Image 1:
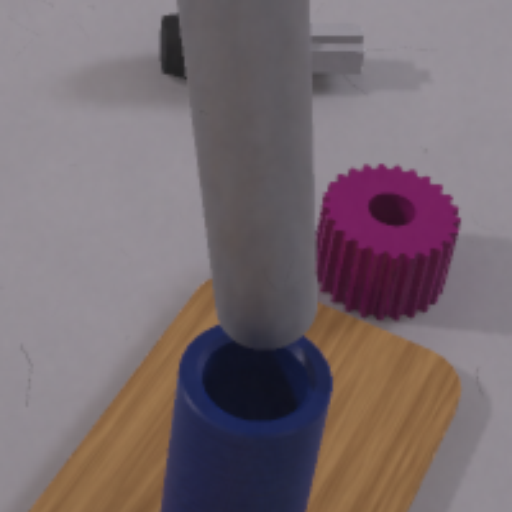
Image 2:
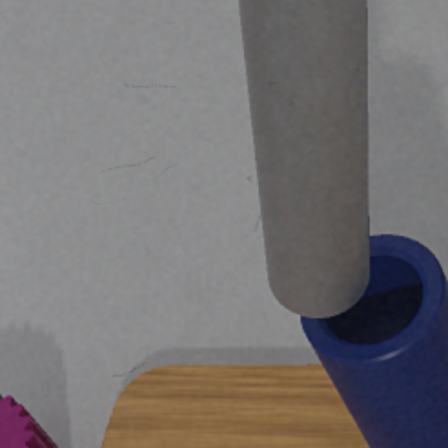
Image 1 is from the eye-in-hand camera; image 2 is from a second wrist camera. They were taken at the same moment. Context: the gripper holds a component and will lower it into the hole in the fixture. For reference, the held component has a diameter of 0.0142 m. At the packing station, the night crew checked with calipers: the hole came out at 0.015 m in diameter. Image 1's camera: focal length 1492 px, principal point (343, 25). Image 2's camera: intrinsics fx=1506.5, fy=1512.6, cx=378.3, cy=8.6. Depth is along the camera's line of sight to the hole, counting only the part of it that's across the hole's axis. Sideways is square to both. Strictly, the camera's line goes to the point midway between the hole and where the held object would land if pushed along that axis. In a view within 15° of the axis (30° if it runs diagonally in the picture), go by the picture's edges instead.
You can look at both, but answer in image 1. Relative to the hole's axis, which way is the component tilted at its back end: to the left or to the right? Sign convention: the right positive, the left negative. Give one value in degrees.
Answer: -7

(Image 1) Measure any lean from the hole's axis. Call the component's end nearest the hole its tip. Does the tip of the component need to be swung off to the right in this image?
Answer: No.

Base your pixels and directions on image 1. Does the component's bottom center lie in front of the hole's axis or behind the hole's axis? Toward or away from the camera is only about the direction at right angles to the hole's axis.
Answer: Behind

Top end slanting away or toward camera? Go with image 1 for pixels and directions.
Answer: toward

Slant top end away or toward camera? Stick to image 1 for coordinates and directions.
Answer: away
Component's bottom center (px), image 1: (266, 304)
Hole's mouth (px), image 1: (256, 374)
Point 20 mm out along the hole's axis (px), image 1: (274, 271)
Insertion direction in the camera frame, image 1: [-0.15, 0.81, 0.56]
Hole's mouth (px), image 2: (371, 295)
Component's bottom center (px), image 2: (318, 272)
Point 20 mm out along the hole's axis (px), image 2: (328, 211)
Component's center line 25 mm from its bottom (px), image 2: (312, 169)
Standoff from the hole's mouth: 0.0086 m
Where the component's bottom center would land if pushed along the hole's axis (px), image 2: (337, 307)
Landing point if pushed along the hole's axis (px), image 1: (259, 347)

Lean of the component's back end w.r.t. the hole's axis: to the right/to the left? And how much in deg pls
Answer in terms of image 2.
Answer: 13 deg right
